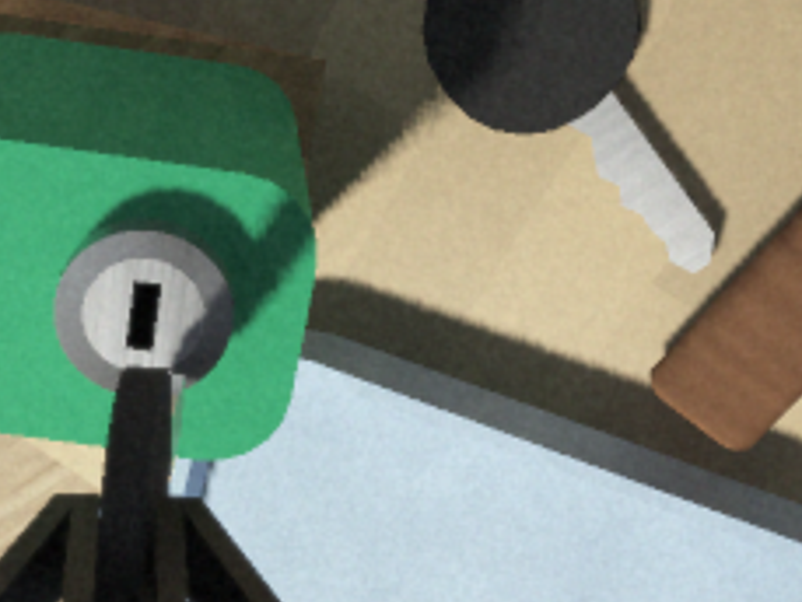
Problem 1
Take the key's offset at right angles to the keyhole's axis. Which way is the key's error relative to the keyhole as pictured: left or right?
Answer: Right
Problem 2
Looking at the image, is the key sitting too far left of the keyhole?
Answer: No
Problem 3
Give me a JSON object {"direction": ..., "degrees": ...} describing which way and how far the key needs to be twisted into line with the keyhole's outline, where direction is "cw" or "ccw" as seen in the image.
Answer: {"direction": "cw", "degrees": 6}
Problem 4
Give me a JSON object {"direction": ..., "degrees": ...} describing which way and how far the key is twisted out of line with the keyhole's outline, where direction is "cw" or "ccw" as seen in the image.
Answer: {"direction": "ccw", "degrees": 6}
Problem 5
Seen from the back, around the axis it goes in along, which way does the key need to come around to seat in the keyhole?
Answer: Clockwise
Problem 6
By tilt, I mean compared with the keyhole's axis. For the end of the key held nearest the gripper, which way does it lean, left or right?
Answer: left
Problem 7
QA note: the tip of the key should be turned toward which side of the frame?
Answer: Left
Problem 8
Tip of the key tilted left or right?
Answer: Right
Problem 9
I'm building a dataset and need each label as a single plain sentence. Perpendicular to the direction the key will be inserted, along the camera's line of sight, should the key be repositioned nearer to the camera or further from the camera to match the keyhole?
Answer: It should be repositioned nearer to the camera.
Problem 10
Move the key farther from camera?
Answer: No
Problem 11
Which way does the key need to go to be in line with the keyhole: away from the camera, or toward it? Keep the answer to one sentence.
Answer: It needs to go toward the camera.
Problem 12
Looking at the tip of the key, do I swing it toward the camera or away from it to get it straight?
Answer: Toward
